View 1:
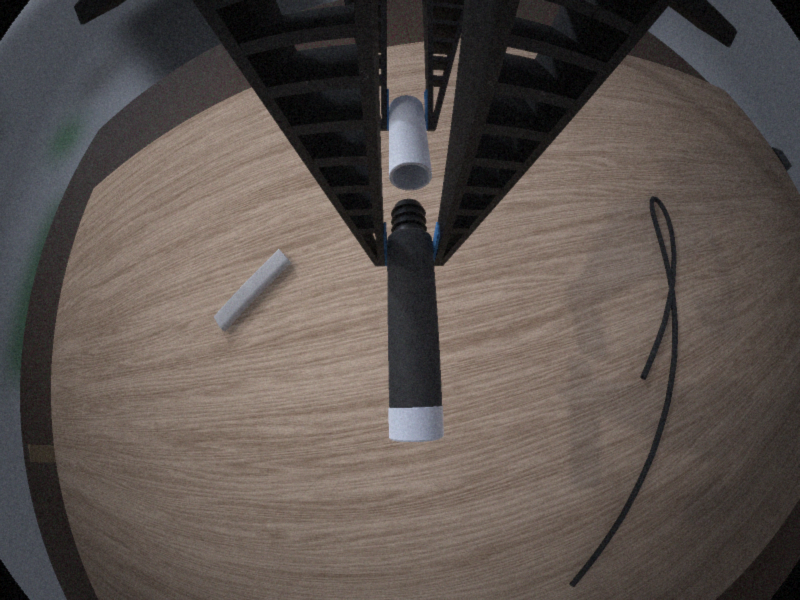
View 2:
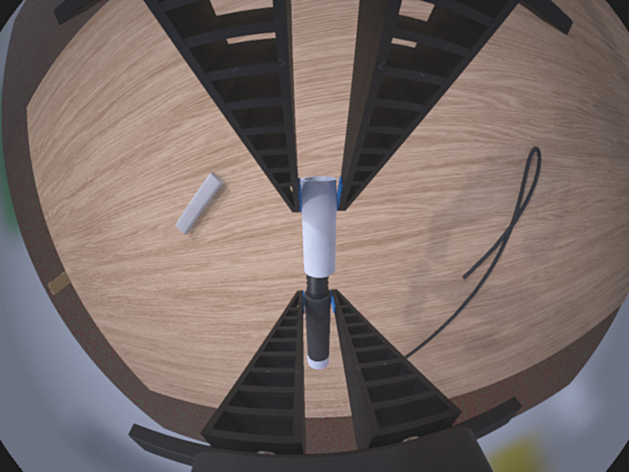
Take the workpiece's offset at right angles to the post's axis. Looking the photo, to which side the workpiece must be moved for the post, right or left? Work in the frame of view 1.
Left
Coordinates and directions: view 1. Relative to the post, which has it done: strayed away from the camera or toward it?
toward
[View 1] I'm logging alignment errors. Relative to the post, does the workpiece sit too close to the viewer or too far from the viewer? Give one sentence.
It sits too close to the viewer.
